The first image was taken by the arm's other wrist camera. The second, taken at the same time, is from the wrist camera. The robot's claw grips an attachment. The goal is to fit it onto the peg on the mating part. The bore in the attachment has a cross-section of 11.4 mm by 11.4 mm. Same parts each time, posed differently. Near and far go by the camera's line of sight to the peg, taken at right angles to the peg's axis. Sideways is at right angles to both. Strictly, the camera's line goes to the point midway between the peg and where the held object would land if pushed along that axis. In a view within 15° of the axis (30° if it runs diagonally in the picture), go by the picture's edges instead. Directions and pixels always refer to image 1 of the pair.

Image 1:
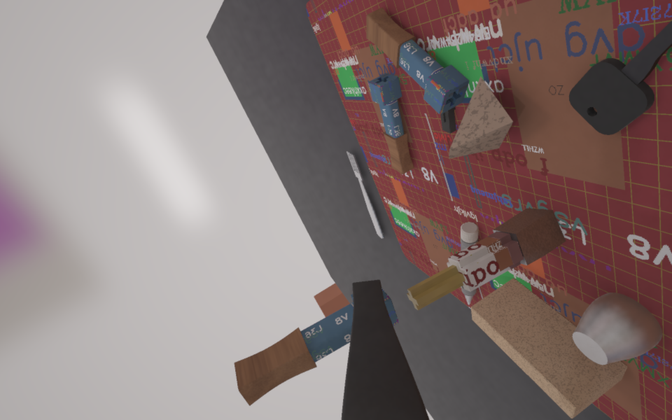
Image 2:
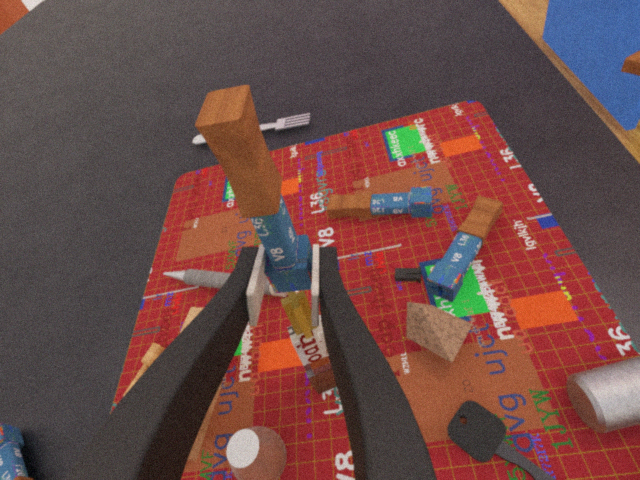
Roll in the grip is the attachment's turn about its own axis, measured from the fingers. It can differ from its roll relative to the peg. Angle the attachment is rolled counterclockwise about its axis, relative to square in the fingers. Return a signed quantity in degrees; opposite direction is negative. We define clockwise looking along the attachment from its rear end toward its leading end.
-1

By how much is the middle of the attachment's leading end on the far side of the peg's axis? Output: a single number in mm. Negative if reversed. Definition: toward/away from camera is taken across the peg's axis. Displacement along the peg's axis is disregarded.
+0.2

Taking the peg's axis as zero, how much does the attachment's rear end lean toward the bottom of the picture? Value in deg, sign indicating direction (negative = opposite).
+1

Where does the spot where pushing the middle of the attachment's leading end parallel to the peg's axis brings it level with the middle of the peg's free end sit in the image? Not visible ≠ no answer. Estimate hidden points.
(407, 290)

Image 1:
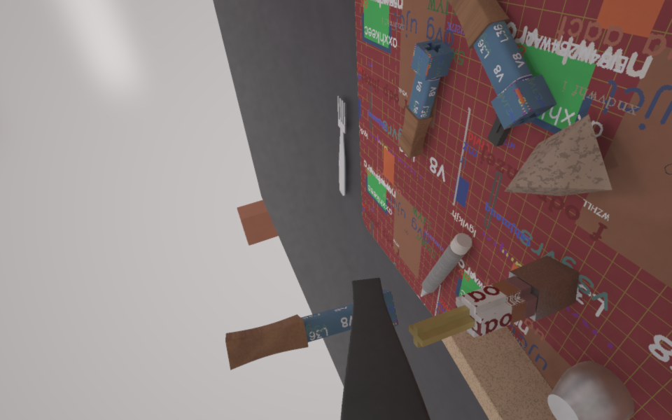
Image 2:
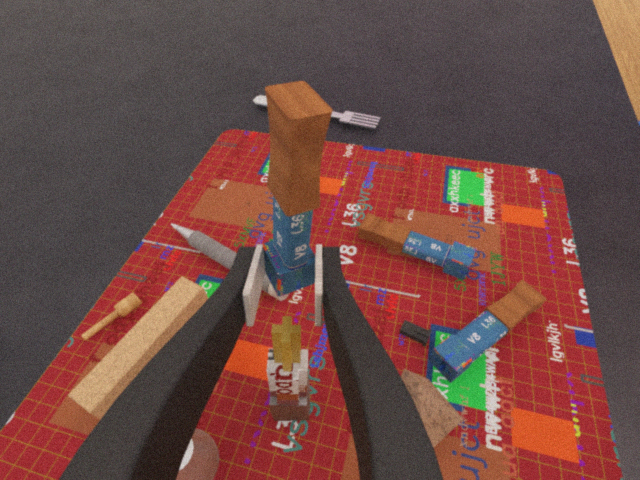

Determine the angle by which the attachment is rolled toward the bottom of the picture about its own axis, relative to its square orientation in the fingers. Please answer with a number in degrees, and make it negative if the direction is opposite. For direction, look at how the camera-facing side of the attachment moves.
-28

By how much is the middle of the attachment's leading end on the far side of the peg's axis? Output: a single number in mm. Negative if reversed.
+17.9

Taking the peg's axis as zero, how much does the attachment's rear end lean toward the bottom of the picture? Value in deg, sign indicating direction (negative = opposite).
-3

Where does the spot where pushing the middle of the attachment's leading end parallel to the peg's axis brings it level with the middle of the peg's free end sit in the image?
(389, 305)
